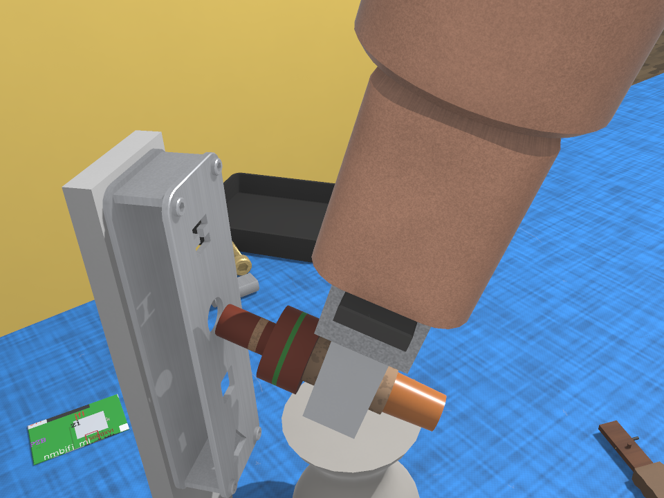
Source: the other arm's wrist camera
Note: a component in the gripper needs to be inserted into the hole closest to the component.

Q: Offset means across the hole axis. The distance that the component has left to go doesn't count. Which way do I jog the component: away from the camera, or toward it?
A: toward

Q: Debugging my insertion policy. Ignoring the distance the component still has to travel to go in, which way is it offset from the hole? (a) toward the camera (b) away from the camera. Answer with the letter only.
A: b

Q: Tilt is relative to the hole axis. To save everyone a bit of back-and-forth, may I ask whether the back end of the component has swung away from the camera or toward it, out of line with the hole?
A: Away

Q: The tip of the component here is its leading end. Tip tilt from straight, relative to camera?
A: 10.9° toward the camera.

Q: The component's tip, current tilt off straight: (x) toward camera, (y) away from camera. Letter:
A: x

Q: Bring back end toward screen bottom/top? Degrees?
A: Toward screen top, 15.8°

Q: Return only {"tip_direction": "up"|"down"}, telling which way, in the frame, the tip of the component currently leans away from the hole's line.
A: {"tip_direction": "up"}

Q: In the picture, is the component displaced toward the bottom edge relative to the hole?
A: Yes

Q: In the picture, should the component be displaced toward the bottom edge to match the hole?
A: No

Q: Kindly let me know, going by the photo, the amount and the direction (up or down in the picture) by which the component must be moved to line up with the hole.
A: Up, 1.0 mm
